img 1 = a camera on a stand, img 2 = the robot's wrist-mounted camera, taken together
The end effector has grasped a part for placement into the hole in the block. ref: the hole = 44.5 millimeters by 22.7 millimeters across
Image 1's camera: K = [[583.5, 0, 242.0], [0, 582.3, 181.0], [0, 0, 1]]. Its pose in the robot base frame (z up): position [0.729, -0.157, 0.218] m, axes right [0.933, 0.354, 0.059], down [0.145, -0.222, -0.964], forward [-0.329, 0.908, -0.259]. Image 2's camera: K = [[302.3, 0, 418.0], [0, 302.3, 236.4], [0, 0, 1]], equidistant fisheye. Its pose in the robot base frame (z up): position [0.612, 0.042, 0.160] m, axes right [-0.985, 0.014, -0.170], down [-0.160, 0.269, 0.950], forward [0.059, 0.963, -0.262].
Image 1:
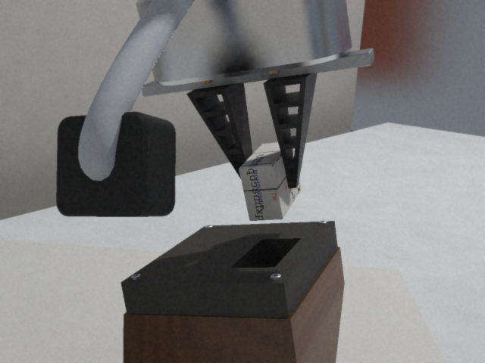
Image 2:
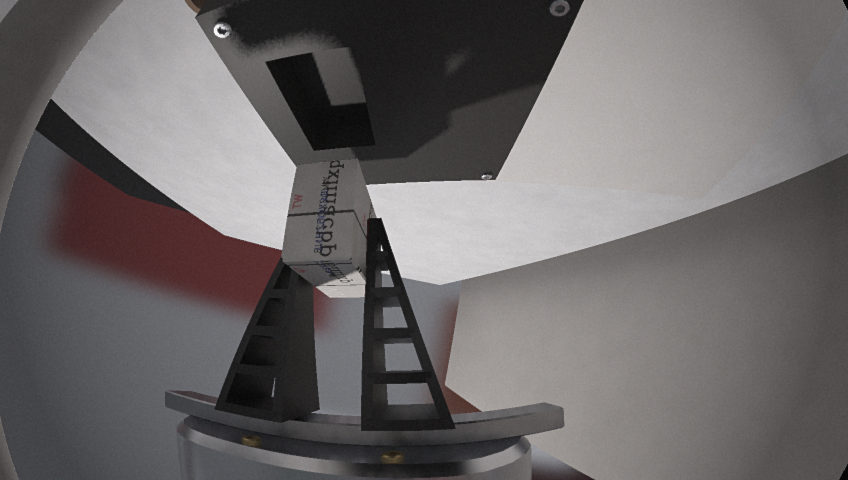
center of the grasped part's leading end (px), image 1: [276, 205]
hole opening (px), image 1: [267, 252]
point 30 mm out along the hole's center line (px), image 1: [259, 194]
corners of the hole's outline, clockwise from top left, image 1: [230, 267], [261, 239], [301, 238], [274, 267]
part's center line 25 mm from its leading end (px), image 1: [268, 161]
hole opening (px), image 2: [328, 108]
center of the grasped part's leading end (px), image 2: [343, 196]
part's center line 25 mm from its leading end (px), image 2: [338, 268]
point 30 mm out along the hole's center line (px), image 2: [318, 202]
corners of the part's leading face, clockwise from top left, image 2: [299, 164], [356, 158], [377, 221], [334, 224]
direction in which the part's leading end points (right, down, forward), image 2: [-0.04, -0.91, 0.41]
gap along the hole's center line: 18.5 mm
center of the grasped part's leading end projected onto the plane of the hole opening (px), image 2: [346, 149]
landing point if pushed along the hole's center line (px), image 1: [281, 237]
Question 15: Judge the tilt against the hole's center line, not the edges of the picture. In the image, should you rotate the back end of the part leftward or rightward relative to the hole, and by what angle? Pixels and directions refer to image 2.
Rightward, 3°
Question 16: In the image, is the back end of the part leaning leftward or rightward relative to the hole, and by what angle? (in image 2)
Leftward, 3°
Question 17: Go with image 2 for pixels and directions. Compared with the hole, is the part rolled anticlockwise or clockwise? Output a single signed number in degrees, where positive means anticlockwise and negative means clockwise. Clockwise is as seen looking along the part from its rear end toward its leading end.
2
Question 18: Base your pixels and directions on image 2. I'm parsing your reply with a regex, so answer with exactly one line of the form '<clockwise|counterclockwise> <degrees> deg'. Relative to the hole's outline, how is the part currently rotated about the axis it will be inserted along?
counterclockwise 2 deg
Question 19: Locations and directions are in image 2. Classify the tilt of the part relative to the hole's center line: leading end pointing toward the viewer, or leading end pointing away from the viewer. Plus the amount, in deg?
away, 8 degrees
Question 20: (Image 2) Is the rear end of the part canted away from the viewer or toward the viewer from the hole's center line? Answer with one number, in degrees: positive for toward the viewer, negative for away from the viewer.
8
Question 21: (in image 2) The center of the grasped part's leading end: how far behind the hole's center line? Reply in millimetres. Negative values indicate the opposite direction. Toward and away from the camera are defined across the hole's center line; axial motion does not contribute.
22.5
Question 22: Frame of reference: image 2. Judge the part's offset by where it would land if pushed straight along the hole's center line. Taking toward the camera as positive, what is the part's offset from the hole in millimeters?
-22.5 mm
